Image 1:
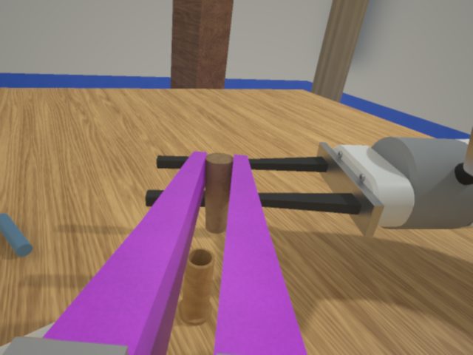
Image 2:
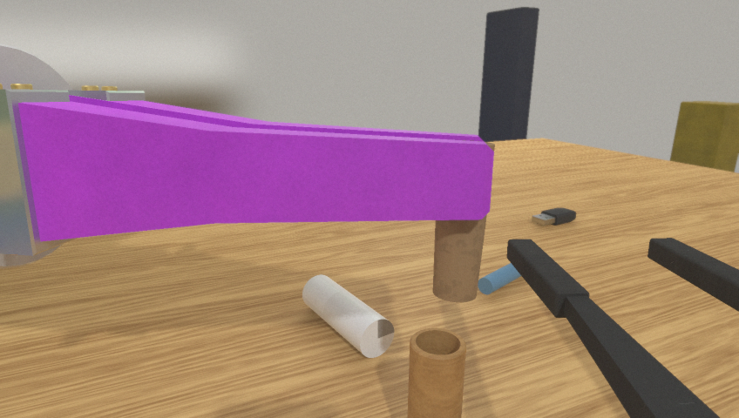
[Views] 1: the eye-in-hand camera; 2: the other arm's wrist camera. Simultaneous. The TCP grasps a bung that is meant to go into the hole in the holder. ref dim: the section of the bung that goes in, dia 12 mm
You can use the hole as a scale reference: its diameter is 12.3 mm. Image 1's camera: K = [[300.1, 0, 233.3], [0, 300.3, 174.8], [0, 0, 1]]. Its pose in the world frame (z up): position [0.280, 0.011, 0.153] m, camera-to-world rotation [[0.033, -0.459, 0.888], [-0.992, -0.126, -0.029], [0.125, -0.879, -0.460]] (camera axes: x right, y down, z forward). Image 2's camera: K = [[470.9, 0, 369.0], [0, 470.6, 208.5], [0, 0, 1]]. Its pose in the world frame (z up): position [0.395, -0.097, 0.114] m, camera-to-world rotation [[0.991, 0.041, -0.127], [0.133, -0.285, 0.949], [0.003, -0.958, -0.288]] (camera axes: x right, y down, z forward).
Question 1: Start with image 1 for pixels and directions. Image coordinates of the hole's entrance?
(200, 257)
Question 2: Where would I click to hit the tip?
(216, 227)
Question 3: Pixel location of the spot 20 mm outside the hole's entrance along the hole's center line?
(203, 226)
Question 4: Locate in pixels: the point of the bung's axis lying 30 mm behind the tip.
(218, 173)
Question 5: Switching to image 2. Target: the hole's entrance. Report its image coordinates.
(437, 342)
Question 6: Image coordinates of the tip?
(454, 293)
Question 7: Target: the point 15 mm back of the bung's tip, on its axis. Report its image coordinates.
(459, 236)
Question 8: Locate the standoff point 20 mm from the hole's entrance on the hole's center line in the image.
(441, 275)
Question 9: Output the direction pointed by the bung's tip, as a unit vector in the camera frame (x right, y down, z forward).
[-0.03, 0.97, 0.24]
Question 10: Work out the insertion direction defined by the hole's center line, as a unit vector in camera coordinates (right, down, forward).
[0.00, 0.96, 0.29]
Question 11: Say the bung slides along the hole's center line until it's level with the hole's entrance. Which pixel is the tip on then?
(450, 355)
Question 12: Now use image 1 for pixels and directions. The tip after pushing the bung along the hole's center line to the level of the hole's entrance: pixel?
(212, 254)
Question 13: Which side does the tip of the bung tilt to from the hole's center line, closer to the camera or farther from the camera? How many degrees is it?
closer, 1 degree
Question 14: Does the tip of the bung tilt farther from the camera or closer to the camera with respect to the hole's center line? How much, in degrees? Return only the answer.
closer, 1 degree
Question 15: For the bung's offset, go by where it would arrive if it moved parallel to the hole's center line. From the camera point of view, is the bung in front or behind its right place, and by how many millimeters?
Behind, 3 mm
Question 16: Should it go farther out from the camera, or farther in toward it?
Farther in toward the camera, 3 mm.
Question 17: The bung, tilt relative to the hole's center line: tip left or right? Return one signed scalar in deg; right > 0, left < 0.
3
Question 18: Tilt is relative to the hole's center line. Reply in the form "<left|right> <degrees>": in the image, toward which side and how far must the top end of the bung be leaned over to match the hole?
right 3
